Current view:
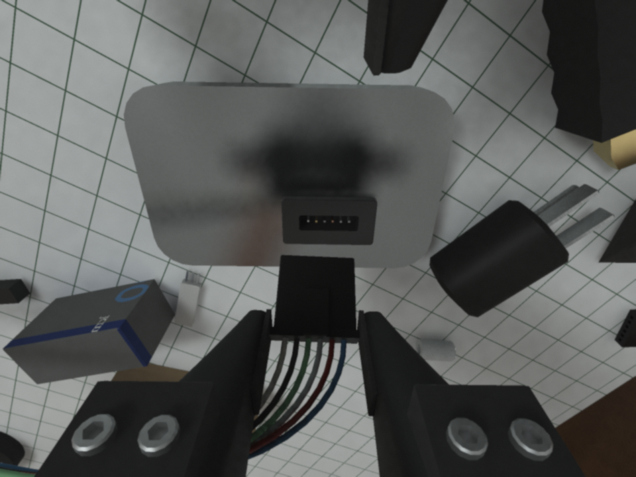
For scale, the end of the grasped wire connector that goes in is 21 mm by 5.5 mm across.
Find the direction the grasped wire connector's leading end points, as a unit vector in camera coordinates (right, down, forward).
[0.03, -0.86, 0.51]

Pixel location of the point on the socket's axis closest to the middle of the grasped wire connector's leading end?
[331, 265]

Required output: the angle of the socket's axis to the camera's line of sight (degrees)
27 degrees

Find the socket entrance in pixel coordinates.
[328, 223]

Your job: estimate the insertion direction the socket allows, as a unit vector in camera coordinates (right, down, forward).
[0.00, -0.49, 0.87]

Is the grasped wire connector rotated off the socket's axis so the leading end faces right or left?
Right

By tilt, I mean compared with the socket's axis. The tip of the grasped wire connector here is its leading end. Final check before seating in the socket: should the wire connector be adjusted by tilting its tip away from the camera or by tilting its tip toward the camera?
It should be adjusted by tilting its tip 30° away from the camera.

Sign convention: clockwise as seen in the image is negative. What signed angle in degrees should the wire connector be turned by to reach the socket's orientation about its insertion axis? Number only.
2

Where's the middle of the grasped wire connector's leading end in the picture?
[317, 260]

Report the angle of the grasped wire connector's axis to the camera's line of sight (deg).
63 degrees

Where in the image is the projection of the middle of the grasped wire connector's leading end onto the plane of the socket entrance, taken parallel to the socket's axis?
[317, 218]

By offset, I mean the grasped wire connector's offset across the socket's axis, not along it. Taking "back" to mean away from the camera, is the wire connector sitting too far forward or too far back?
too far forward

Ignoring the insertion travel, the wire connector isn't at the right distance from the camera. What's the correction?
Move it farther from the camera.

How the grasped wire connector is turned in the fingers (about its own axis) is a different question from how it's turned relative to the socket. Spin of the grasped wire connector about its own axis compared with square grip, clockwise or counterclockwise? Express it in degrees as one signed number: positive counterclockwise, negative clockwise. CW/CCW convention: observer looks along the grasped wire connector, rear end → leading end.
-2

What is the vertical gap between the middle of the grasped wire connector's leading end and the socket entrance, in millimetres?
27.1 mm

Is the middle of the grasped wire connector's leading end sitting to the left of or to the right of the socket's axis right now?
Left

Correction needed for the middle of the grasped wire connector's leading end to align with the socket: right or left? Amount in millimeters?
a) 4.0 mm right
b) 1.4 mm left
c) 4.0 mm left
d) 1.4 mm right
a

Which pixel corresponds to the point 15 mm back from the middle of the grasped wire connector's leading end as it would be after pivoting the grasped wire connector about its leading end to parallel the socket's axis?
[317, 293]
